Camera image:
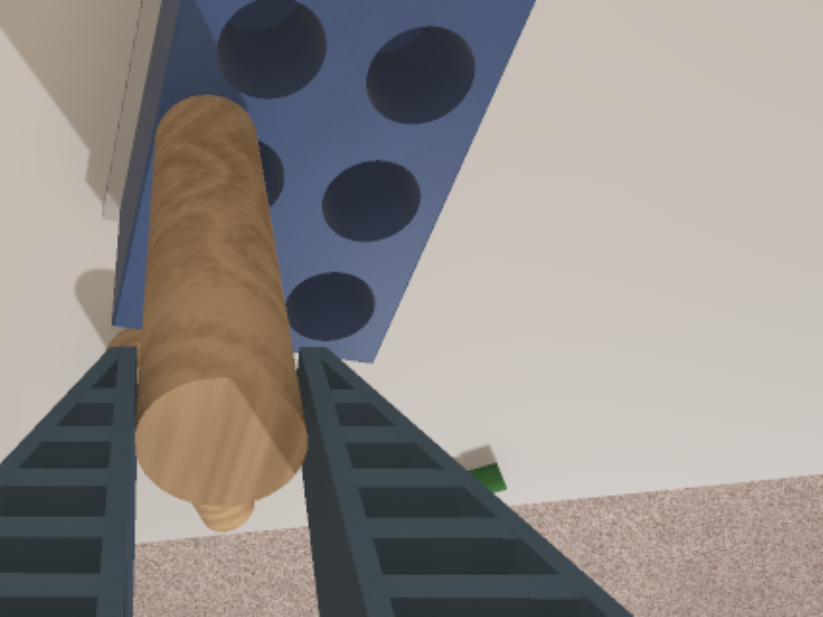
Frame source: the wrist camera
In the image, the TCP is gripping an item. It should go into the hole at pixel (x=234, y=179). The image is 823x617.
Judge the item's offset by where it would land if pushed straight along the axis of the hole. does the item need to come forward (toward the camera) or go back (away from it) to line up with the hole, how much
back, 13.2 mm
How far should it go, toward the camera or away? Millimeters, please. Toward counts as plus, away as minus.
-13.2 mm
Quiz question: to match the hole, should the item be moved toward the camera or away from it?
Away from it
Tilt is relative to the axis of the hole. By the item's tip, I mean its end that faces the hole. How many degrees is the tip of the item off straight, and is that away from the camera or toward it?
5°, away from the camera
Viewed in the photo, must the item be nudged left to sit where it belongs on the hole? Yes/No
No
